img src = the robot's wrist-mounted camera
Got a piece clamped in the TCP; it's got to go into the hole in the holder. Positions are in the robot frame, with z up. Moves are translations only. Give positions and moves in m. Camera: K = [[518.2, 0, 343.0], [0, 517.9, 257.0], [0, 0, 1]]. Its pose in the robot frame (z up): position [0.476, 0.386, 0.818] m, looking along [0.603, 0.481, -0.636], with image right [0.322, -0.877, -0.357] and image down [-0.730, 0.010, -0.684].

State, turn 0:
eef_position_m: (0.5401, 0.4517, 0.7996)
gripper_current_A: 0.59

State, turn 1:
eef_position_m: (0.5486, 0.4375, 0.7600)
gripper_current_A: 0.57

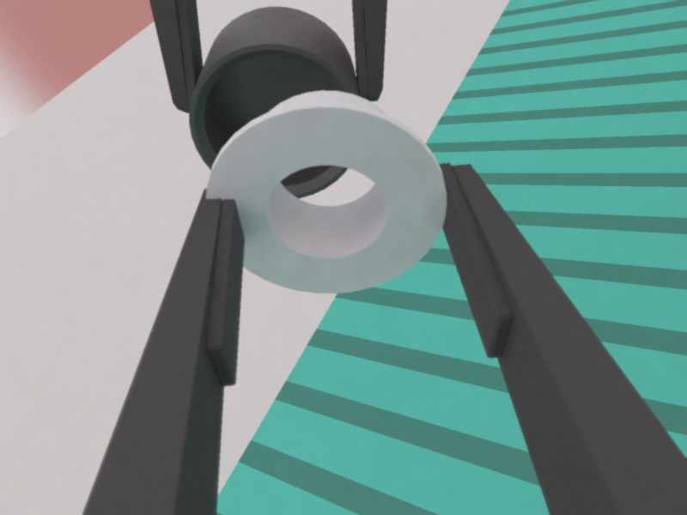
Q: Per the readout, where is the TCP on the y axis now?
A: 0.4375 m
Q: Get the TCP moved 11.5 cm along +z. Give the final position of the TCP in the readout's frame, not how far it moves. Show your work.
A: Now at (0.5486, 0.4375, 0.7600)
Move by (0.0000, 0.0000, 0.1150)
x: 0.5486 + 0.0000 = 0.5486
y: 0.4375 + 0.0000 = 0.4375
z: 0.7600 + 0.1150 = 0.8750
Answer: (0.5486, 0.4375, 0.8750)
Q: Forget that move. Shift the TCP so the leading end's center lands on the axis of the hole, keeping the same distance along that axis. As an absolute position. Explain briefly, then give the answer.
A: Now at (0.5486, 0.4375, 0.7600)
Move by (-0.0042, 0.0100, 0.0044)
x: 0.5486 - 0.0042 = 0.5444
y: 0.4375 + 0.0100 = 0.4475
z: 0.7600 + 0.0044 = 0.7644
Answer: (0.5444, 0.4475, 0.7644)
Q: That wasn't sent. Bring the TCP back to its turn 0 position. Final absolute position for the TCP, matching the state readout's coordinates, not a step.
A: (0.5401, 0.4517, 0.7996)
